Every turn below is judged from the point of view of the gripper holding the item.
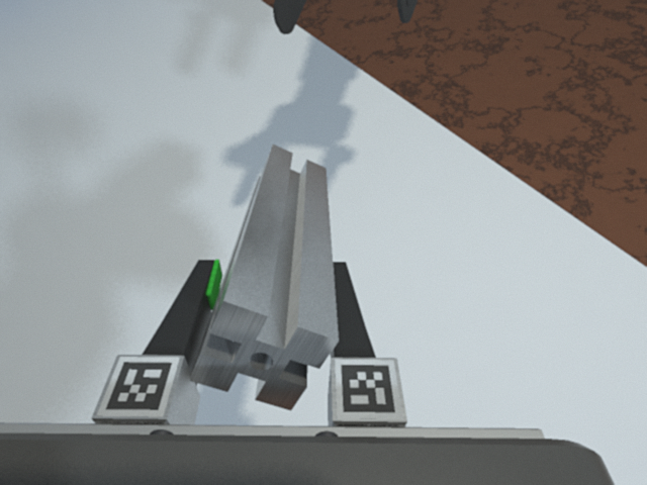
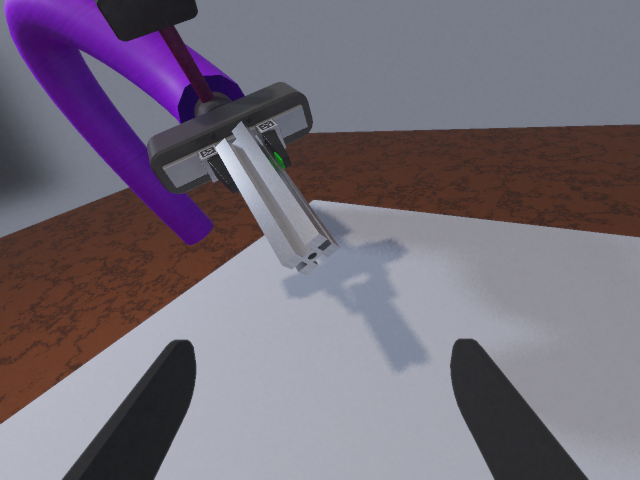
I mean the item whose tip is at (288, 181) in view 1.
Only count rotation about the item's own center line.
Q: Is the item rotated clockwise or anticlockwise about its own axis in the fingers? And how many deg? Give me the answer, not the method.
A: clockwise, 24 degrees
